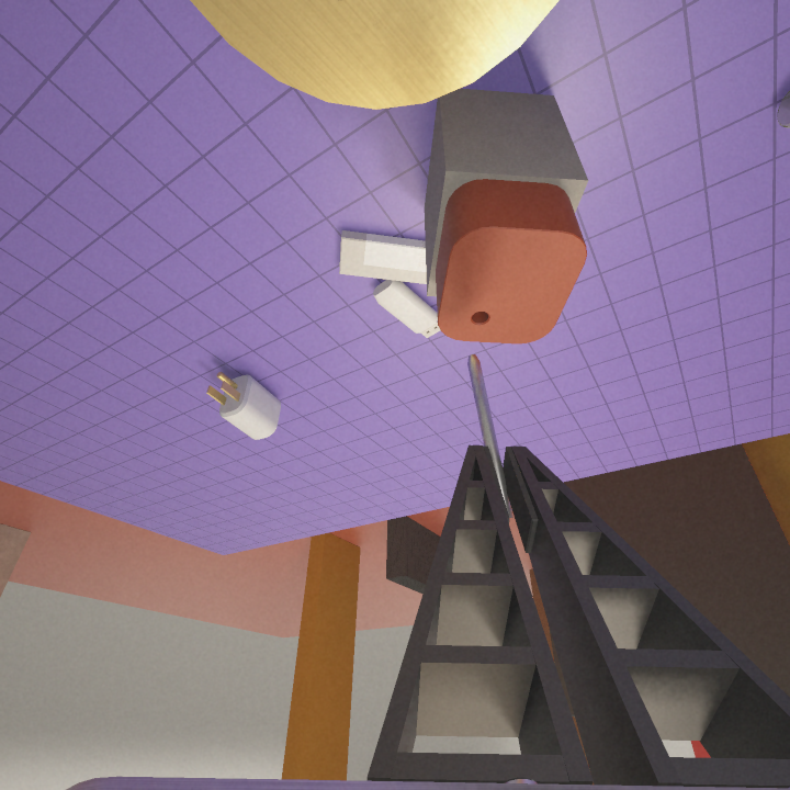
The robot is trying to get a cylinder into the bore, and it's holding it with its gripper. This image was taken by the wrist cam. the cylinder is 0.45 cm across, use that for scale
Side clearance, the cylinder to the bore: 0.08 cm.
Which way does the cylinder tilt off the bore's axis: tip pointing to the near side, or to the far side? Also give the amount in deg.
Near side, 20°

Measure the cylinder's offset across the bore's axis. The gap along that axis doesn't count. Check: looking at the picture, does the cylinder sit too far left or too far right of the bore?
Too far left

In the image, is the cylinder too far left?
Yes

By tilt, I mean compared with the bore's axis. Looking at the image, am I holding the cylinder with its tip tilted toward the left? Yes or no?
Yes

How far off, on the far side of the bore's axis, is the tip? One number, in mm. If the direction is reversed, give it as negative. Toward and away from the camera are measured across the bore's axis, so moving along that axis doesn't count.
1.3

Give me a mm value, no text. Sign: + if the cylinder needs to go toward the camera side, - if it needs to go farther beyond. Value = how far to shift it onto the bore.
1.3
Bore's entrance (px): (480, 318)
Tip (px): (472, 355)
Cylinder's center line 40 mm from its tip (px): (496, 469)
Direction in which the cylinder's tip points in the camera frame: [-0.14, -0.94, 0.30]
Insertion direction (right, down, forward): [0.01, -0.81, 0.59]
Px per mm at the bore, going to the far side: 1.9
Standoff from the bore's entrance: 16.0 mm
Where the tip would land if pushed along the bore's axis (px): (468, 322)
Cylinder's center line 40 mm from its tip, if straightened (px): (482, 458)
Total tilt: 21°
